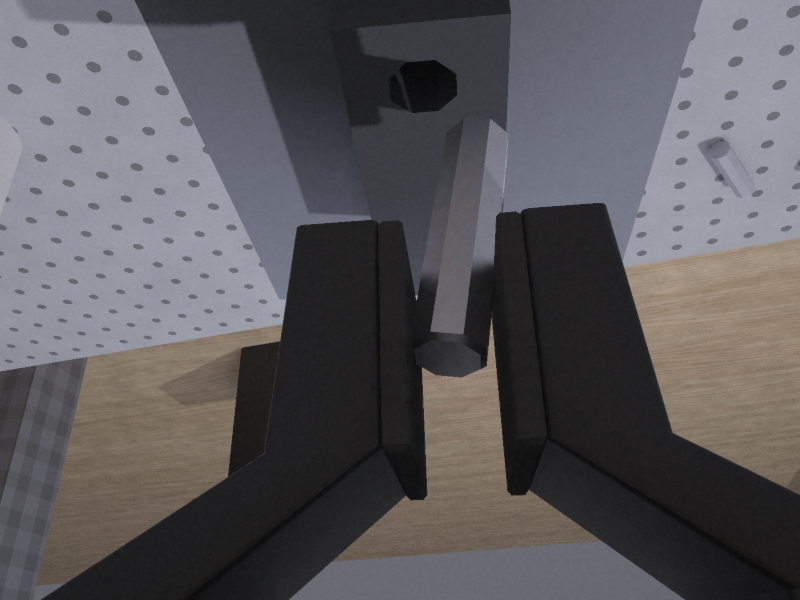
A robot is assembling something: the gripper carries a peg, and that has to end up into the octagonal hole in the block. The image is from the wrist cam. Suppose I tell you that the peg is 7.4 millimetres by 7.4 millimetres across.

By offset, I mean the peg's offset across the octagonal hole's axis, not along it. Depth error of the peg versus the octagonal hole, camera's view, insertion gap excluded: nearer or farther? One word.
farther

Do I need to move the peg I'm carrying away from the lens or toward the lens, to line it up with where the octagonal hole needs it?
I need to move it toward the lens.

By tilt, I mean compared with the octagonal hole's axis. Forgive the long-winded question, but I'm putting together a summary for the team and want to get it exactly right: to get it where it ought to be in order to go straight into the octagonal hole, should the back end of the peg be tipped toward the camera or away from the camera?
Away

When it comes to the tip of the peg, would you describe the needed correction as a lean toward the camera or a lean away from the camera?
Toward

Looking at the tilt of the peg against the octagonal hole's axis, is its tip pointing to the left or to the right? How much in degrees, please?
right, 9.2°

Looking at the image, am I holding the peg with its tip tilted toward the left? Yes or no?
No

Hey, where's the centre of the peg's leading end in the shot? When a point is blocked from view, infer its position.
(477, 139)

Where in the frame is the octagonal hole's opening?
(423, 87)

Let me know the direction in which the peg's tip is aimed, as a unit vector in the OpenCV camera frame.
[0.15, -0.79, 0.59]

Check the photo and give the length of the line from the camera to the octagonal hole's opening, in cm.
9.5 cm

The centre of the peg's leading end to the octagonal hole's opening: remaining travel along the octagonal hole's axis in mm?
8 mm

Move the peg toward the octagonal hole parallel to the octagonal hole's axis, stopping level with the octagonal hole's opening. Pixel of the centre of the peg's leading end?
(473, 94)

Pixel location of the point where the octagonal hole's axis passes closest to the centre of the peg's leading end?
(425, 133)
